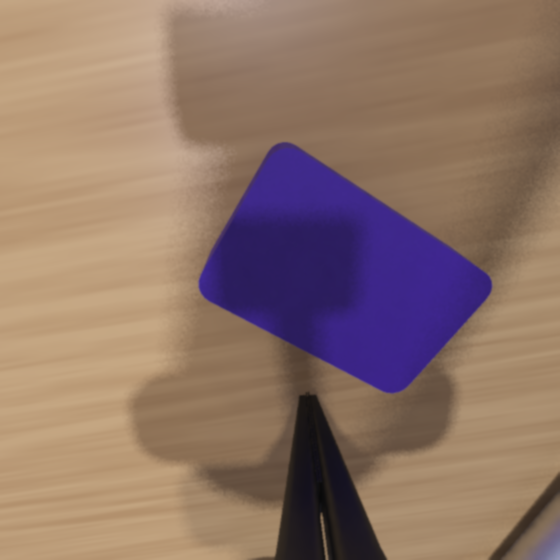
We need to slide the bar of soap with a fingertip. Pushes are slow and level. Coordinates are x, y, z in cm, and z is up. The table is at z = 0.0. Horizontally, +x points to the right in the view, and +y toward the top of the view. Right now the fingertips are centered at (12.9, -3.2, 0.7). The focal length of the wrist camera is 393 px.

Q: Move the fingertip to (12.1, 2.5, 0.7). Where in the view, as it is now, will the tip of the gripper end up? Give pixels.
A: (288, 271)

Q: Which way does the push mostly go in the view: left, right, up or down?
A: up

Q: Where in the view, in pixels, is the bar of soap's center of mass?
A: (340, 272)

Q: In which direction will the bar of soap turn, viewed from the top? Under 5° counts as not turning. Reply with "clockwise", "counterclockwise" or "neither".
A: clockwise

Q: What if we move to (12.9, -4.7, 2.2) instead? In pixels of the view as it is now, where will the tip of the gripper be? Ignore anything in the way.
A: (309, 465)

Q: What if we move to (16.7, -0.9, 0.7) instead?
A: (413, 354)
